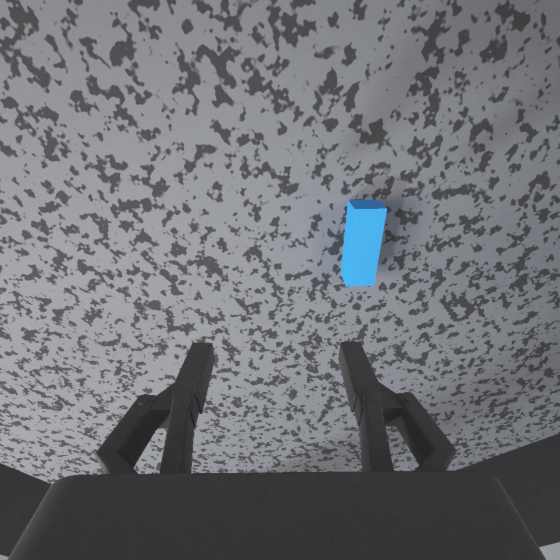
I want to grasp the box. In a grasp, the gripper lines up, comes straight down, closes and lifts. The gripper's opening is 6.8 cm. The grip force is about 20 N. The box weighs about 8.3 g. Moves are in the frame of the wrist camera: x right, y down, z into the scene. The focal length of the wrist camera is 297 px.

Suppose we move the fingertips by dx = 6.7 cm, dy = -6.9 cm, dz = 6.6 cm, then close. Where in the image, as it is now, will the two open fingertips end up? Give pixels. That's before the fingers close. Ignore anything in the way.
(320, 239) and (409, 239)

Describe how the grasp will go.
It's held firmly, and lifts cleanly.
